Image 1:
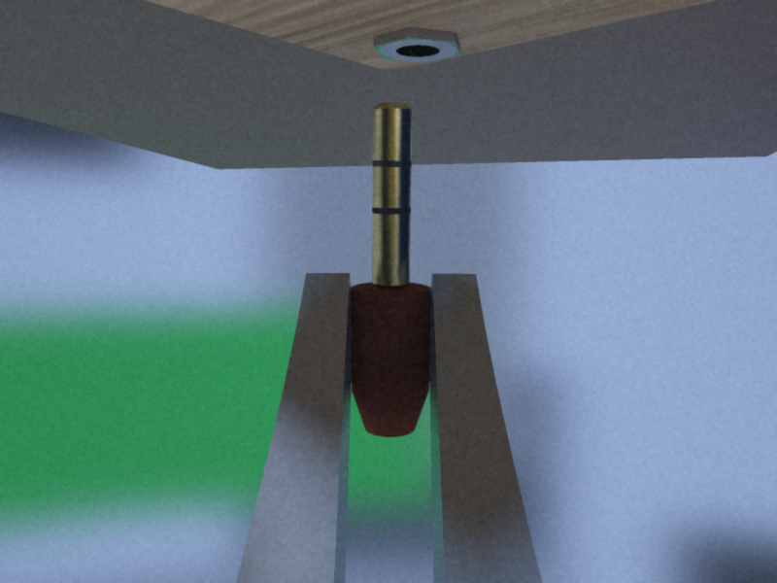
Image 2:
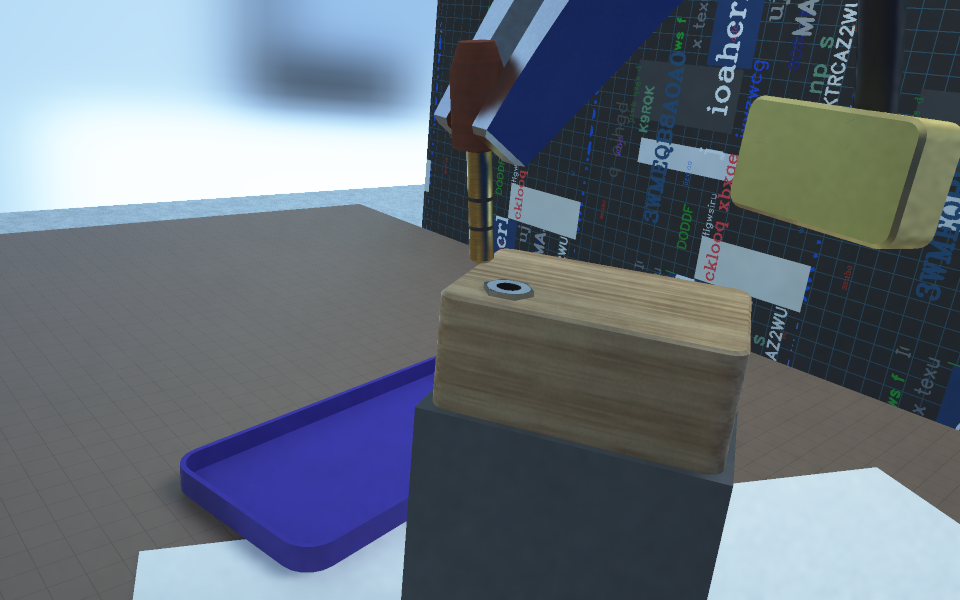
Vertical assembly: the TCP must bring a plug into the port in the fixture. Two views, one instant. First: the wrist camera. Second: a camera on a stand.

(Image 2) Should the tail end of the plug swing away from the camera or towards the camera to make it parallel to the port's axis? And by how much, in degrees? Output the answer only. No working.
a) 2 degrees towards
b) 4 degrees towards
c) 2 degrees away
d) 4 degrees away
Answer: d
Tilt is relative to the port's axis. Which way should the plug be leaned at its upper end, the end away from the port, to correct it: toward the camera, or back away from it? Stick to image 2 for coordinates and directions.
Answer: Back away from it
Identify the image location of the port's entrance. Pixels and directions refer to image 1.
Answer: [417, 50]
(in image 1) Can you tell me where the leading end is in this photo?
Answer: [392, 103]
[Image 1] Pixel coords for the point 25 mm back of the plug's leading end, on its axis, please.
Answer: [391, 258]
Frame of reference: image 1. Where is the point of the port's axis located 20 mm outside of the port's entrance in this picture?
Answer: [416, 184]
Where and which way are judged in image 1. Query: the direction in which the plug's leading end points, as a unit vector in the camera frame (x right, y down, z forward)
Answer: [0.01, -0.98, -0.18]
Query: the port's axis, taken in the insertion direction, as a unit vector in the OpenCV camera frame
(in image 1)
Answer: [0.01, -1.00, -0.04]
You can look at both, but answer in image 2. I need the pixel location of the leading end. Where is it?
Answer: [482, 260]
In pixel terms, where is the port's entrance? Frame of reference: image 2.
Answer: [508, 286]
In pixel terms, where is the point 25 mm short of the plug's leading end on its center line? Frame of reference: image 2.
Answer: [479, 166]
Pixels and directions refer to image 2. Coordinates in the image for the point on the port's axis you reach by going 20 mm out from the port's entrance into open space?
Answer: [517, 212]
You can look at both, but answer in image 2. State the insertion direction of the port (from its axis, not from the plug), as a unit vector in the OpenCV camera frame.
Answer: [-0.09, 0.94, 0.32]
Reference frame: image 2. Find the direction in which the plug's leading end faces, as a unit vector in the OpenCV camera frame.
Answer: [0.03, 0.92, 0.38]
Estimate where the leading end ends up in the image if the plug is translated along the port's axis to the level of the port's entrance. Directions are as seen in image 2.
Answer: [479, 284]
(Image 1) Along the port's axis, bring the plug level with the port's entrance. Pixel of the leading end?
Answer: [392, 62]
